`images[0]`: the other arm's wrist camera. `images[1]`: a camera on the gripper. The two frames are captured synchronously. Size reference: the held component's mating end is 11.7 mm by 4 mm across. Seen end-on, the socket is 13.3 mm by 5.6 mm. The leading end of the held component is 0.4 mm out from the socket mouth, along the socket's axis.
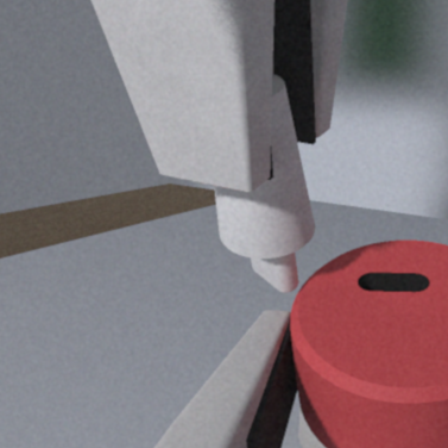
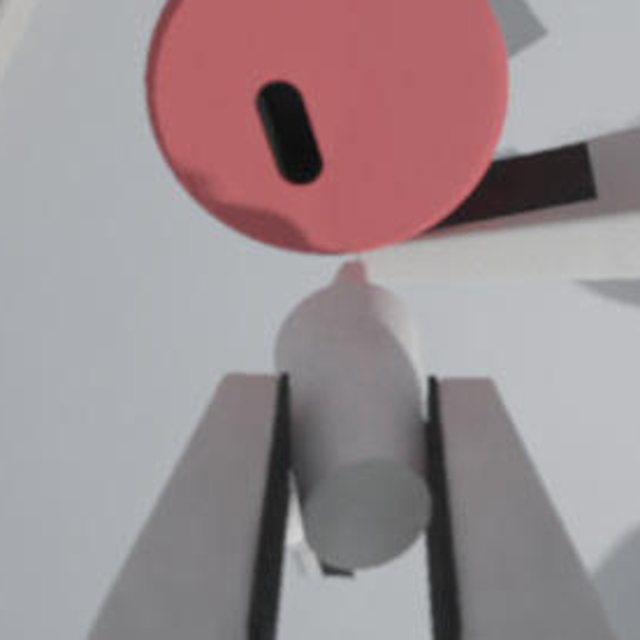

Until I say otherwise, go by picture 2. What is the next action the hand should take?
Tilt the held component's back end 4 degrees left, pivoting on its tip. Twist it 42 degrees counterclockwise, as seen from its back end. Shift the held component 6.8 mm left and 20.8 mm to the near side. Then slide it straight in.
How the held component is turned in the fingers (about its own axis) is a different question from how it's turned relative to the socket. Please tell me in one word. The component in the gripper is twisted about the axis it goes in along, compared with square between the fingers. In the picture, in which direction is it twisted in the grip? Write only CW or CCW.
CW
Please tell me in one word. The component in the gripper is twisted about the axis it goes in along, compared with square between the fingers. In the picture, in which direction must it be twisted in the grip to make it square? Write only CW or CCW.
CCW
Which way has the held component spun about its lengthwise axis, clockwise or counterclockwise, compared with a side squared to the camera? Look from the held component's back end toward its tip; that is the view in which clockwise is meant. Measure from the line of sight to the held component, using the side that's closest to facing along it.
Clockwise
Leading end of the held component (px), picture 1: (275, 275)
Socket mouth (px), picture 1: (393, 281)
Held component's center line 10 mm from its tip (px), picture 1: (268, 232)
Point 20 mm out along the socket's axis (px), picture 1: (393, 185)
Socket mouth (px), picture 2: (289, 134)
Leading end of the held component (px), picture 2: (339, 298)
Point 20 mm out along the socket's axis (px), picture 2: (279, 215)
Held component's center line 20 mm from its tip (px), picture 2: (351, 398)
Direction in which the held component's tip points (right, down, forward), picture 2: [-0.08, -0.38, 0.92]
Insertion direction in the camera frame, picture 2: [-0.01, -0.39, 0.92]
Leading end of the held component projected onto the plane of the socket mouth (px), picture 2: (339, 296)
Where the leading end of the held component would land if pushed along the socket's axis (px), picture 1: (275, 277)
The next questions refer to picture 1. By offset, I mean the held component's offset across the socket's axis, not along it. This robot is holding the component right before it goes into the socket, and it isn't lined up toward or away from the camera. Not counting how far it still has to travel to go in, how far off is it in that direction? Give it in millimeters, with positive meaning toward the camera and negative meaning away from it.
-4.2 mm
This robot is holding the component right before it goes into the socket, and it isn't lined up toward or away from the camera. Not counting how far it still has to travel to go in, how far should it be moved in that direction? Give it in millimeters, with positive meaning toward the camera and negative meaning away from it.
+4.2 mm
